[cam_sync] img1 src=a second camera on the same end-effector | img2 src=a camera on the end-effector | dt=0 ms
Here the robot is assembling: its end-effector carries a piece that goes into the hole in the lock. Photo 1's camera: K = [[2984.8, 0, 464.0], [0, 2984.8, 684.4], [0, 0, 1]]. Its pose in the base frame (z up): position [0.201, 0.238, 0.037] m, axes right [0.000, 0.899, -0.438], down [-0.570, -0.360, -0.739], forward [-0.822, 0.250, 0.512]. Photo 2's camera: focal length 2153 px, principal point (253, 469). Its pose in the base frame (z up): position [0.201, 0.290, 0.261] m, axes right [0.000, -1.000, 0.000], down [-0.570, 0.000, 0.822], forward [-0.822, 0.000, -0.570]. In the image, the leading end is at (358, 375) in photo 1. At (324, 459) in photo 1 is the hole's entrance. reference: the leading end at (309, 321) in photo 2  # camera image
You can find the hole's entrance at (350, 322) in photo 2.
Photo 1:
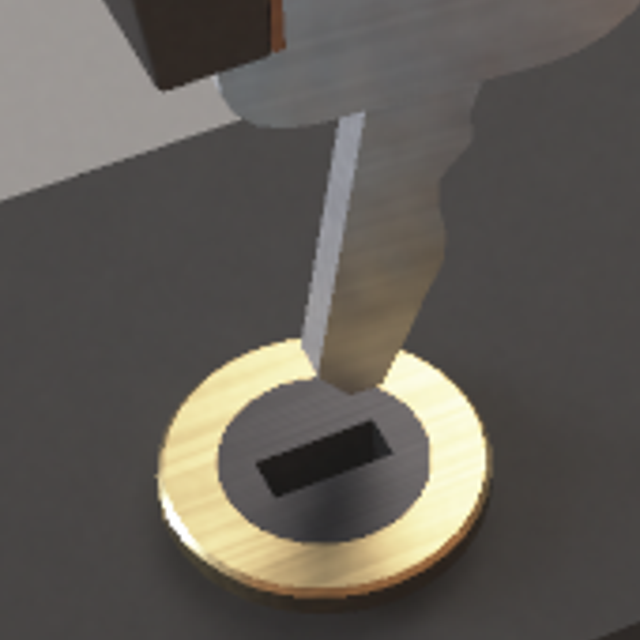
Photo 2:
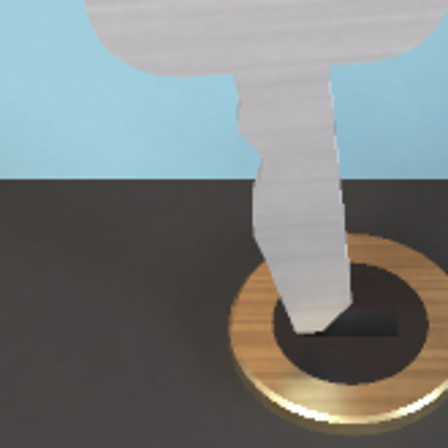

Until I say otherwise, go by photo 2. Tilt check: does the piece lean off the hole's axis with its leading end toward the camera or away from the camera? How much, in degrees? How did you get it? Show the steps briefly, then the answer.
Leading end at (309, 321)
30 mm back along its center line: (274, 28)
If it were straight, that would be at (318, 61)
The difference has a component of 34.7 px away from the camera
At about 9.77 px/mm, that's 34.7 / 9.77 = 3.6 mm
Its back end leans asin(3.6 / 30) = 7° that way, so its leading end points toward the camera
Answer: toward, 7°
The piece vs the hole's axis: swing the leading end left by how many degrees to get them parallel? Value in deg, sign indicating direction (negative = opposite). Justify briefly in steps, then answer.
Leading end at (309, 321)
30 mm back along its center line: (274, 28)
If it were straight, that would be at (318, 61)
The difference has a component of 46.5 px left
At about 13.77 px/mm, that's 46.5 / 13.77 = 3.4 mm
Its back end leans asin(3.4 / 30) = 7° that way, so its leading end points right
Answer: +7
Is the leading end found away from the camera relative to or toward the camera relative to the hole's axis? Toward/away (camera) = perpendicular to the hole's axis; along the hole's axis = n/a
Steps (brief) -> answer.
Photo 2: leading end at (309, 321), hole at (350, 322)
Photo 1: leading end at (358, 375), hole at (324, 459)
Let g be the gap along the axis, d the offset away from photo 2's camera, and s the offset to the right in photo 2
s ≈ -3.5 mm
In photo 2 it looks -0.1 mm out along the axis: 0.63 g + 0.78 d + 0.01 s = -0.1
In photo 1 it looks 5.0 mm out along the axis: 0.63 g - 0.74 d - 0.25 s = 5.0
Solving: g = 3.3 mm, d = -2.8 mm
Answer: toward
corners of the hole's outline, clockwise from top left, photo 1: (254, 463), (372, 419), (393, 454), (275, 499)
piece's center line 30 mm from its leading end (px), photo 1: (425, 39)
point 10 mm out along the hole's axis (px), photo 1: (317, 352)
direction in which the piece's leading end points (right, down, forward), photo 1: [-0.15, 0.51, 0.85]
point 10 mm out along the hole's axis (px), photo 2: (354, 245)
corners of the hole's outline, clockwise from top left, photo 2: (303, 308), (396, 308), (398, 337), (303, 337)
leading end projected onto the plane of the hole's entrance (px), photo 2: (308, 346)
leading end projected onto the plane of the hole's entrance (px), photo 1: (359, 410)
